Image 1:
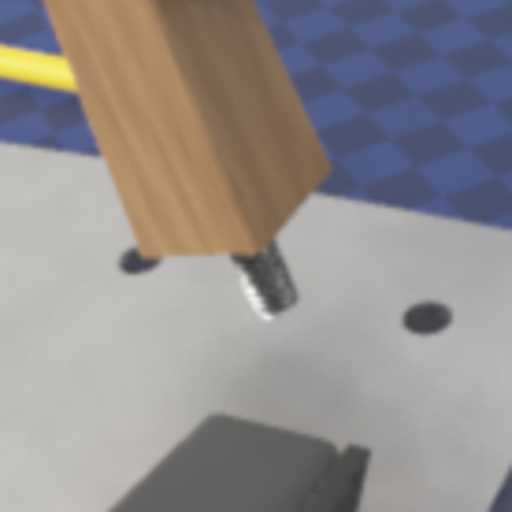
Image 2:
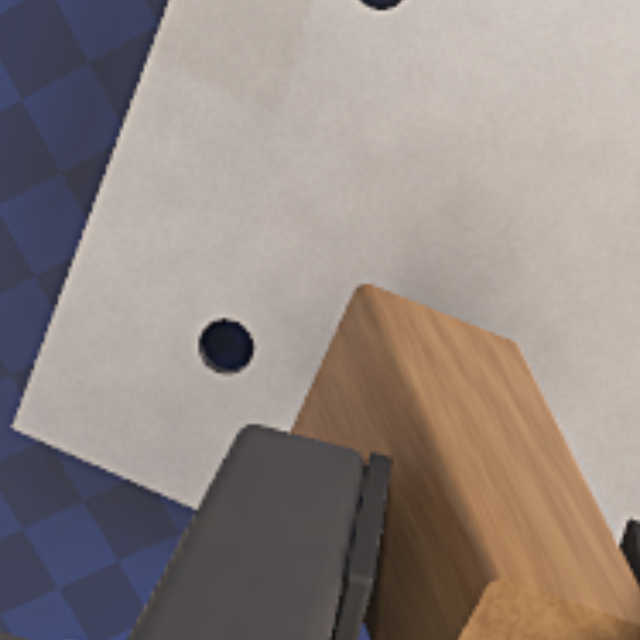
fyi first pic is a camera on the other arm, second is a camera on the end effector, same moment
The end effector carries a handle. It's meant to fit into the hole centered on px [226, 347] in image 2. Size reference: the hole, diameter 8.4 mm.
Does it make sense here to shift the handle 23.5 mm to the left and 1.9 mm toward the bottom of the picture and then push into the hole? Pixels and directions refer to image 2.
Not yet. Swing the handle's back end 12 deg to the left and 7 deg toward the top of the picture, pivoting on its tip. Then make that move, and guide it straight in.
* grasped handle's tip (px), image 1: [277, 305]
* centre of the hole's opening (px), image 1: [427, 318]
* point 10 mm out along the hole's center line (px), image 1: [421, 270]
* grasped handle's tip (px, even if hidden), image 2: [382, 347]
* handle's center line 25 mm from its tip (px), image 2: [413, 415]
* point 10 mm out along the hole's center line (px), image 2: [215, 362]
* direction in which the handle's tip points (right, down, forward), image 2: [-0.14, -0.46, 0.88]
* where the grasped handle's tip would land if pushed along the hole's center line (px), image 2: [384, 336]
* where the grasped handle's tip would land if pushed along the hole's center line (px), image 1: [283, 337]
